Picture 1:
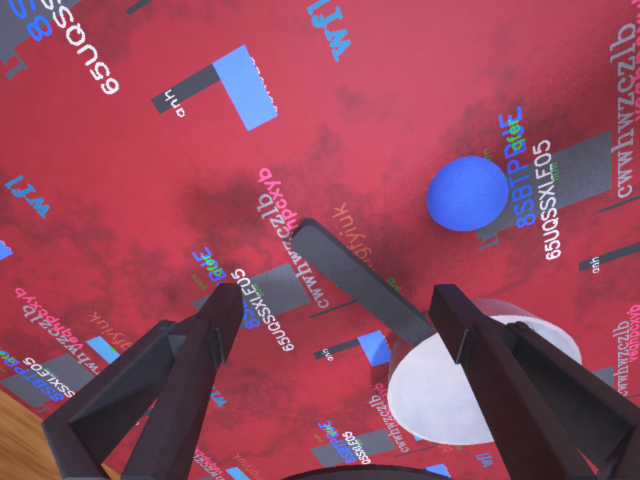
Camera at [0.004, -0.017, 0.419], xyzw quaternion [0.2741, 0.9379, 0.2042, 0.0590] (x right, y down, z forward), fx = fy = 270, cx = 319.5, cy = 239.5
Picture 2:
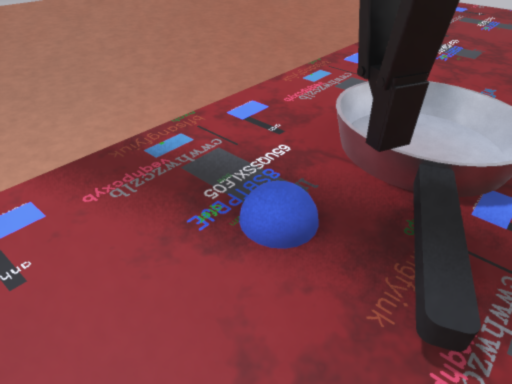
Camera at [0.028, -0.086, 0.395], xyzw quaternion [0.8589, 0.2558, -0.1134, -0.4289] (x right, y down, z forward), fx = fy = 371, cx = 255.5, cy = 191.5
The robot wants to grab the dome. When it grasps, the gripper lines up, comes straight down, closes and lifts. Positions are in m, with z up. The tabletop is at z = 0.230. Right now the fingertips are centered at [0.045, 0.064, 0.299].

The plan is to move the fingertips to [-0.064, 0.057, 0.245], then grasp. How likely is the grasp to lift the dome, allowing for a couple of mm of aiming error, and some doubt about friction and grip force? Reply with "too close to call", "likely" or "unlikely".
unlikely

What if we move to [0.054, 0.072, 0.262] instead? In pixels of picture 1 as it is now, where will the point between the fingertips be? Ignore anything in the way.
[327, 279]

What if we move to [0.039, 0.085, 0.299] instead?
[364, 321]

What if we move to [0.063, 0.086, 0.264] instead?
[328, 301]

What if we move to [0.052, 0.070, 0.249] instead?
[328, 267]

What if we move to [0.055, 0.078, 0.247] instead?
[331, 275]

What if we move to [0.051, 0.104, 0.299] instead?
[361, 349]

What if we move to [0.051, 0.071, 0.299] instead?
[333, 313]

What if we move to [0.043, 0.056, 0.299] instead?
[332, 286]
